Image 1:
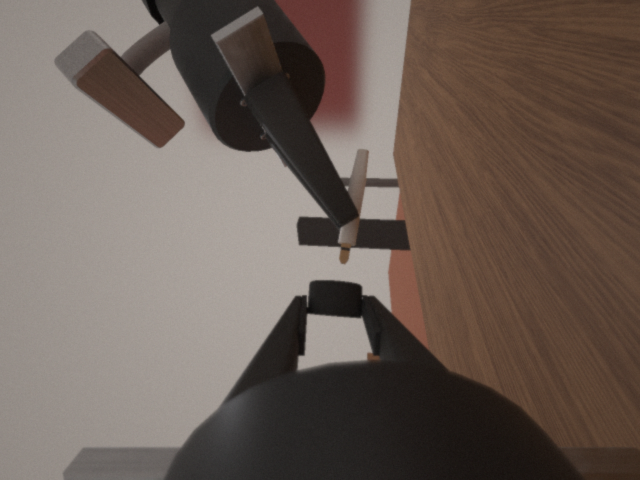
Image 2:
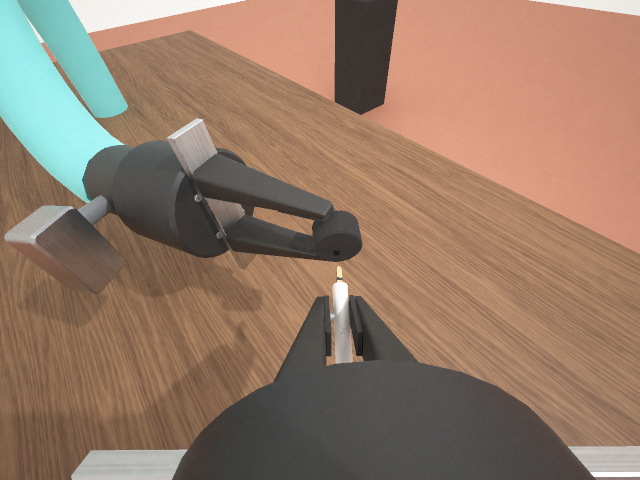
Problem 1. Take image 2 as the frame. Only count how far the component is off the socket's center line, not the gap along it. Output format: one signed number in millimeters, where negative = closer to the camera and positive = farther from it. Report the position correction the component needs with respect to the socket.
1.5
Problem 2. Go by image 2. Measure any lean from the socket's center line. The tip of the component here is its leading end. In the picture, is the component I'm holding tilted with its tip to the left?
No
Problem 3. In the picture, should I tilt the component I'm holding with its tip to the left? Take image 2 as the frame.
Yes
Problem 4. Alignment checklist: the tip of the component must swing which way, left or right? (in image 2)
left
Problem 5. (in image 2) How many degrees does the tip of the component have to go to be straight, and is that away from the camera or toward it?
7°, away from the camera
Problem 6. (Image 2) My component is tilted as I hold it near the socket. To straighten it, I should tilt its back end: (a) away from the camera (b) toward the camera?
b
